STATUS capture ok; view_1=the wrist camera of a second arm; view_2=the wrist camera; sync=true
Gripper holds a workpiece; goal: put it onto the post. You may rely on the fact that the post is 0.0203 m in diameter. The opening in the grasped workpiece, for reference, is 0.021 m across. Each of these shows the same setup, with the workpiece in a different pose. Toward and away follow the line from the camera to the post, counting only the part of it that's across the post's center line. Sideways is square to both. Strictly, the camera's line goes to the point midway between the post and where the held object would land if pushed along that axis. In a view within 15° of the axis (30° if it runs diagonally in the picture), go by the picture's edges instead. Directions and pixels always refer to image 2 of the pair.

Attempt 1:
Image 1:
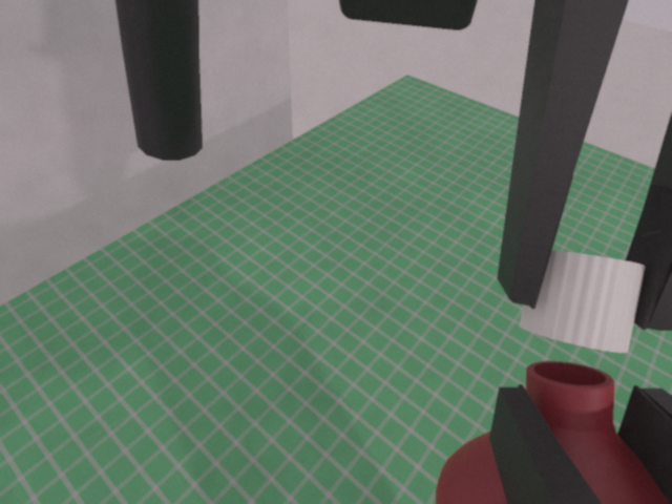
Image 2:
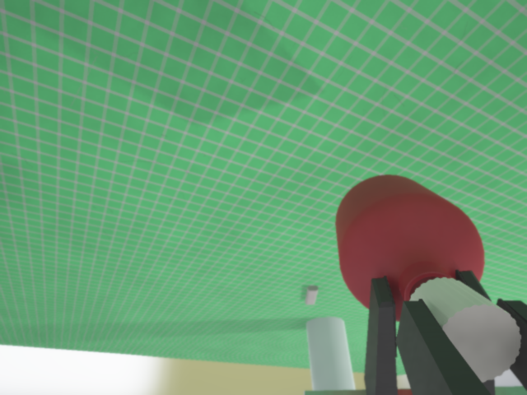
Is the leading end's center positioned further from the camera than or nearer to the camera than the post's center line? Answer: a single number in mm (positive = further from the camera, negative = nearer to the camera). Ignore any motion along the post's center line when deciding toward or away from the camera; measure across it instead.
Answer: 0
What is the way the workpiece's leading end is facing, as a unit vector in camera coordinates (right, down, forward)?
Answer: [0.00, -0.13, 0.99]

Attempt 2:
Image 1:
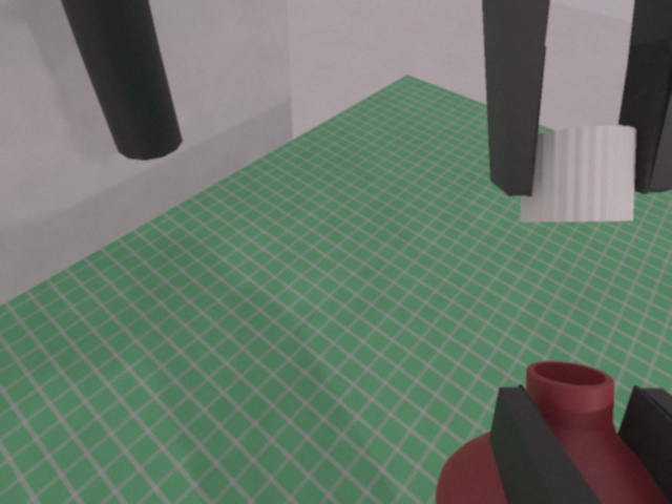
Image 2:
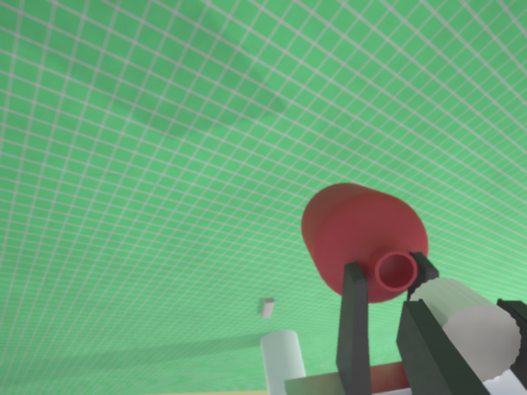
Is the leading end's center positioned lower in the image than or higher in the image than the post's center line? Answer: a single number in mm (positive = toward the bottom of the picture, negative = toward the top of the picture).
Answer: 0
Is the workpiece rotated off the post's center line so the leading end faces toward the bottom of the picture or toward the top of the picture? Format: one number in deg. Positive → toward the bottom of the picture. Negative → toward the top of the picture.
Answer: 0
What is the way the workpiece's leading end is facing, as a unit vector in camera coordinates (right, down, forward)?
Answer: [0.00, -0.13, 0.99]

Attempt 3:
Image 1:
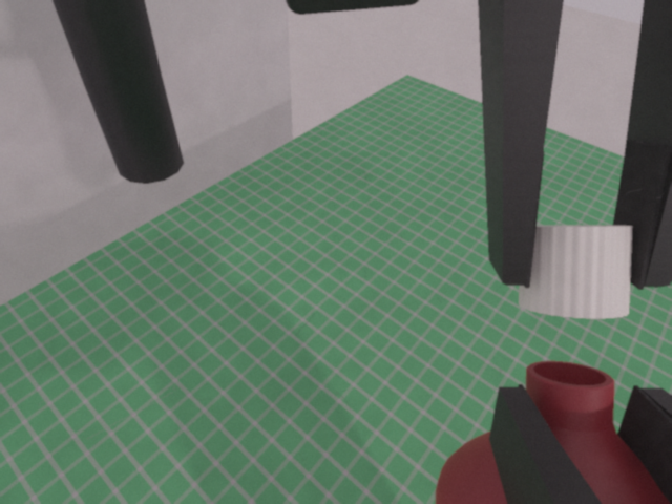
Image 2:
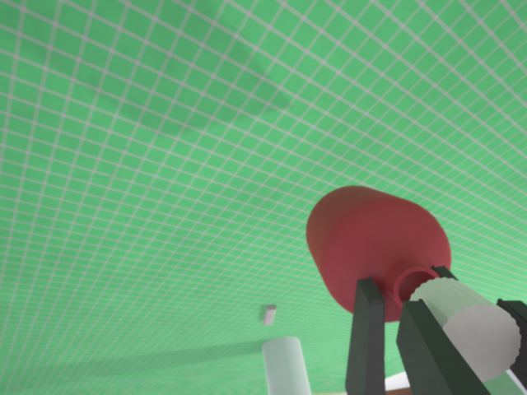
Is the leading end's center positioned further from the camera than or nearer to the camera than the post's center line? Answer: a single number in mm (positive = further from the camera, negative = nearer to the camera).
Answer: 0
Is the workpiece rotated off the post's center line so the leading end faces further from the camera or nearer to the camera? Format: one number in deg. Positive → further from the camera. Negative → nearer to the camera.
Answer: 0
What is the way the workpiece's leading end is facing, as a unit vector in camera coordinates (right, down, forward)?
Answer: [0.00, -0.13, 0.99]

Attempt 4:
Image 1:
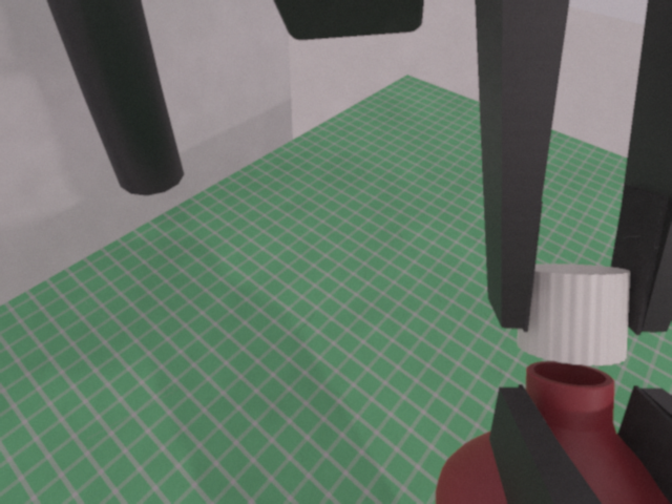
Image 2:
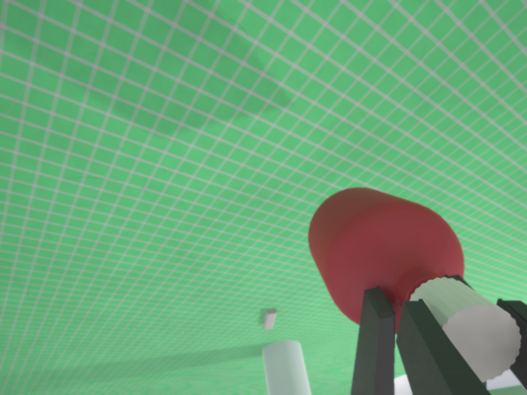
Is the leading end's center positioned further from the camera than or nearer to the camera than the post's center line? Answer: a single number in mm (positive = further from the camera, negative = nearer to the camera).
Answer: 0
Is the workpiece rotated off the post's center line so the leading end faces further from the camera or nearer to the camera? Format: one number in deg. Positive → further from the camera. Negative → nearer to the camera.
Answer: 0
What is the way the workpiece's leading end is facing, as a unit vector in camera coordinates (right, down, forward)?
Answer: [0.00, -0.13, 0.99]

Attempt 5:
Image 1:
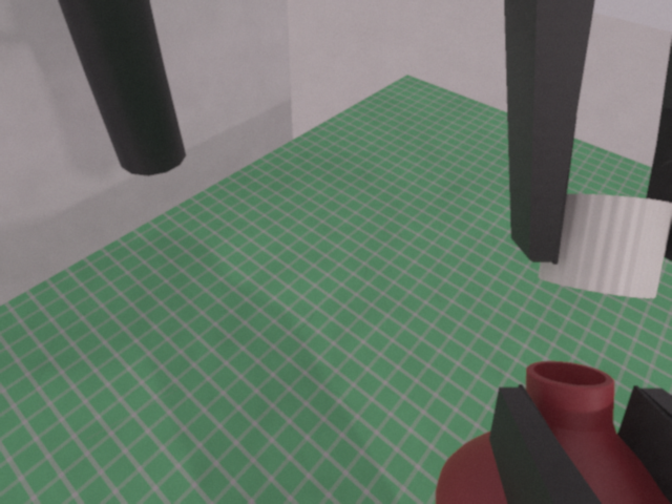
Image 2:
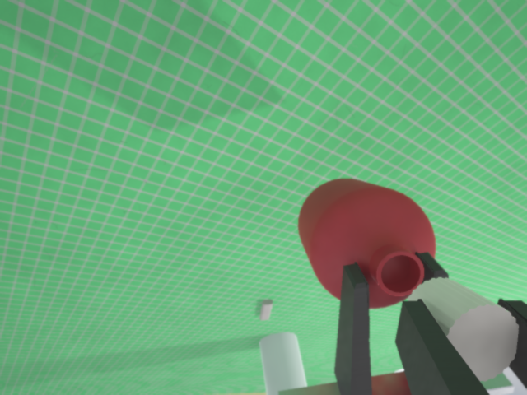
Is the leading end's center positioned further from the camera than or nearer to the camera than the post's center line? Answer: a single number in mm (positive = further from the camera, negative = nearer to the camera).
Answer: 5
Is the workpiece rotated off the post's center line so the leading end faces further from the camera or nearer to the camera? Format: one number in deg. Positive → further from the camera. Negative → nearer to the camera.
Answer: -6
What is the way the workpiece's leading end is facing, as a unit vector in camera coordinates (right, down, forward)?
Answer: [-0.13, -0.14, 0.98]

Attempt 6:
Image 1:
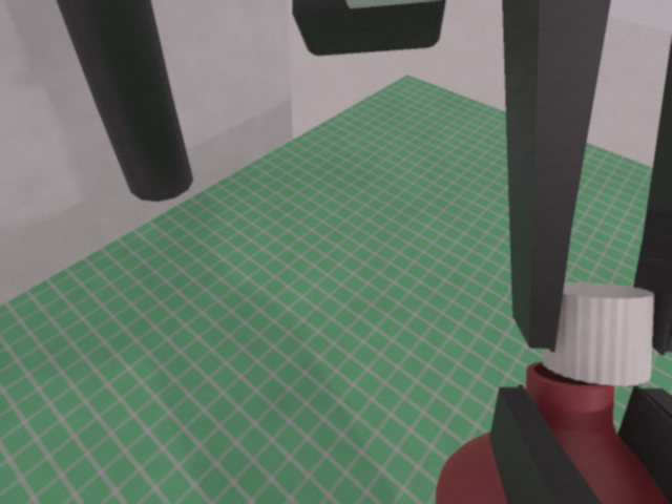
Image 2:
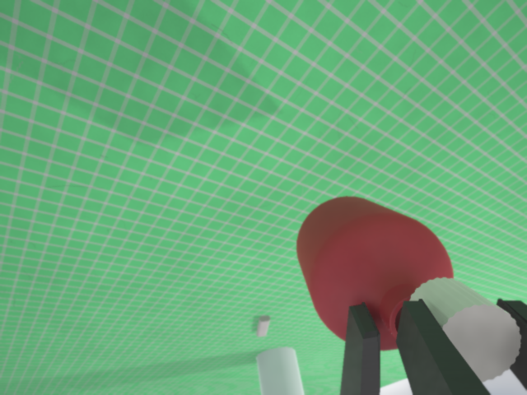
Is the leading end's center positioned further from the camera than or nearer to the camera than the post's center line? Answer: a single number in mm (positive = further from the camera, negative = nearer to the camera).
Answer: 3
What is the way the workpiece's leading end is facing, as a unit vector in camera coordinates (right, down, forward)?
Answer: [0.00, -0.13, 0.99]
